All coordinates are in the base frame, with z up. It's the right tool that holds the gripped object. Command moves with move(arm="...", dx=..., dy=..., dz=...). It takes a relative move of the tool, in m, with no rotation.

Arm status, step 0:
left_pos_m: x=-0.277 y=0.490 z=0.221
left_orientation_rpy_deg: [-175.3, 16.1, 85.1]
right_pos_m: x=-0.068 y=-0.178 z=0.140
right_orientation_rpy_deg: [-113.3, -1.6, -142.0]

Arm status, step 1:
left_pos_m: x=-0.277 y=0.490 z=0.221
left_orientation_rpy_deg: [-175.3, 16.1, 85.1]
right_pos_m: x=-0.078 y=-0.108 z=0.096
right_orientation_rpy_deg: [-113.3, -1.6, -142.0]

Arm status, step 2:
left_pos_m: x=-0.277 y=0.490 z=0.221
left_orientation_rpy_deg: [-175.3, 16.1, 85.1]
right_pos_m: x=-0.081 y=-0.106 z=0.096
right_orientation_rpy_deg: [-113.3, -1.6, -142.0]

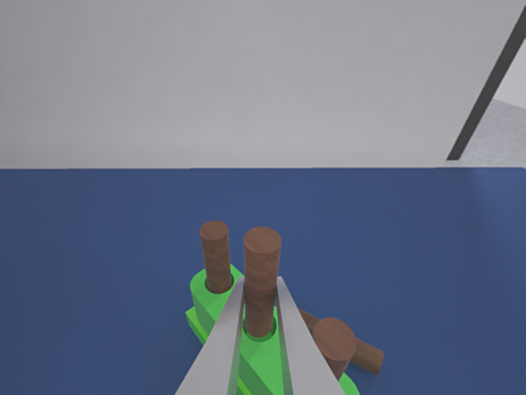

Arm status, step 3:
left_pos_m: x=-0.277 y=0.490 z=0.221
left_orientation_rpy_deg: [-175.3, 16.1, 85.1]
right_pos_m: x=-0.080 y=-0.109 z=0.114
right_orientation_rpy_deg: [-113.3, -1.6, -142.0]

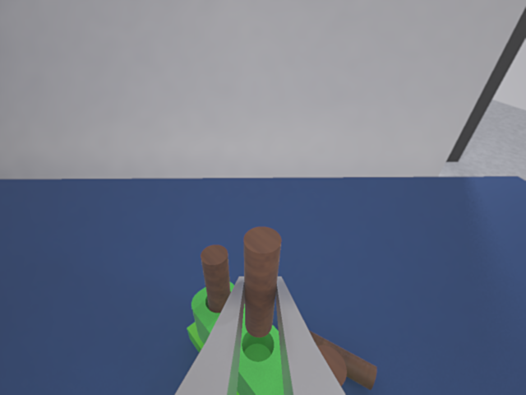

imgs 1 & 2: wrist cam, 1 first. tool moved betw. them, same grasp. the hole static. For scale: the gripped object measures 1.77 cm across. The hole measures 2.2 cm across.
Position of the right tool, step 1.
x=-0.078 y=-0.108 z=0.096
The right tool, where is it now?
x=-0.080 y=-0.109 z=0.114
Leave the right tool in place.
move(arm="right", dx=0.000, dy=0.000, dz=0.000)
